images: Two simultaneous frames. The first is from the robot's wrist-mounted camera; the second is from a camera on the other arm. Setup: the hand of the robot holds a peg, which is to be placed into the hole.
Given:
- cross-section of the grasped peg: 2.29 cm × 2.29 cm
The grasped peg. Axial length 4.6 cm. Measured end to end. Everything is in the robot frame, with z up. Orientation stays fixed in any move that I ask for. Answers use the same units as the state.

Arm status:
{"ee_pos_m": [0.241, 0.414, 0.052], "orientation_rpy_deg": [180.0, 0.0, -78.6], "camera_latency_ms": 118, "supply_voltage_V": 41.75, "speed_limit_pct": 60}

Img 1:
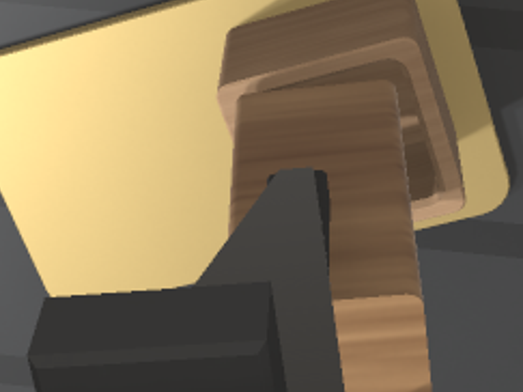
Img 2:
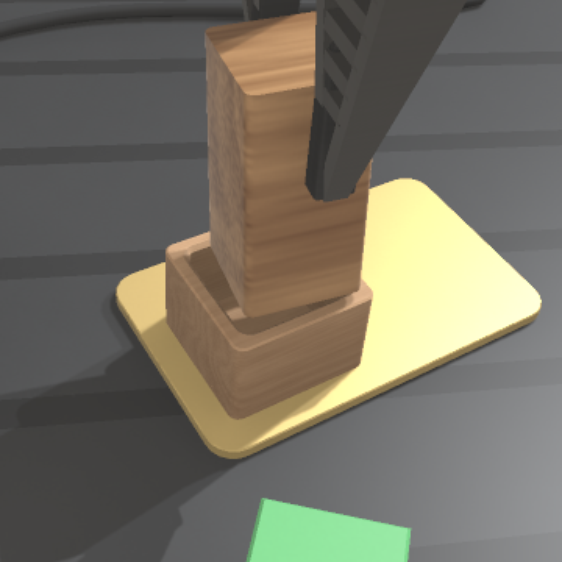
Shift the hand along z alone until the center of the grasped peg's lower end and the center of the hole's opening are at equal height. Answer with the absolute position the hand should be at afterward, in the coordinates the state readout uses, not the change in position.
[0.241, 0.414, 0.051]

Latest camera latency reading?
118 ms
